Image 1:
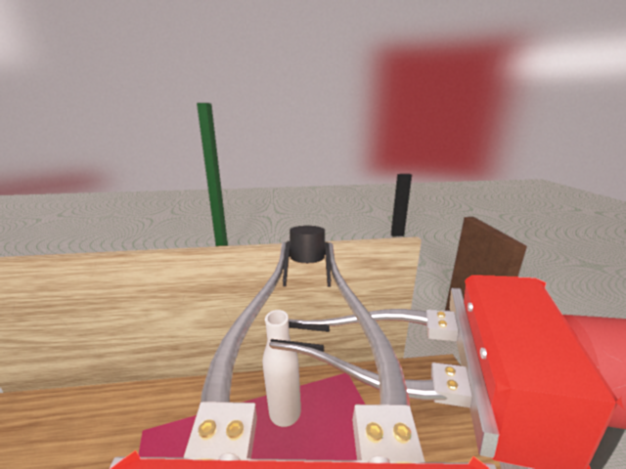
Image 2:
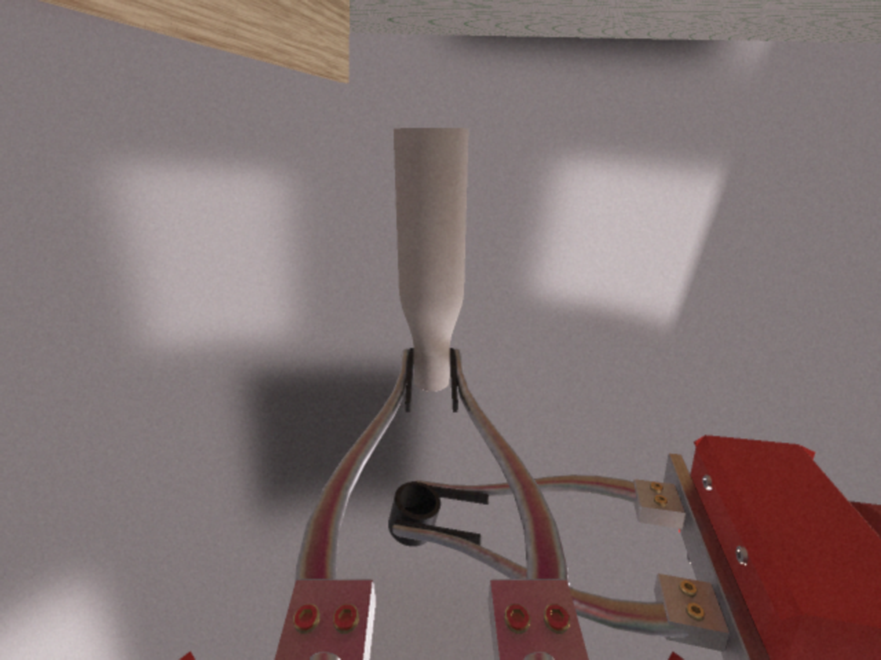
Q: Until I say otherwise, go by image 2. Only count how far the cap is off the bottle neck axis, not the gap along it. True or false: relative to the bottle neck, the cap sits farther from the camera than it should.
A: False

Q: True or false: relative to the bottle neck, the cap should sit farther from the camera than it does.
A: True

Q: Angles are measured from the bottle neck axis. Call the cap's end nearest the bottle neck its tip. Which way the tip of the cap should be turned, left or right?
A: It should be turned to the left.

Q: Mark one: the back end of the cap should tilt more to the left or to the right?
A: right

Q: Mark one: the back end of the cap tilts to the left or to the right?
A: left

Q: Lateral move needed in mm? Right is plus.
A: 6.4 mm

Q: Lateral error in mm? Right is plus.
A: -6.4 mm

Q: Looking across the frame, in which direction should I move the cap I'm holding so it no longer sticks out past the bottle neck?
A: To the right.
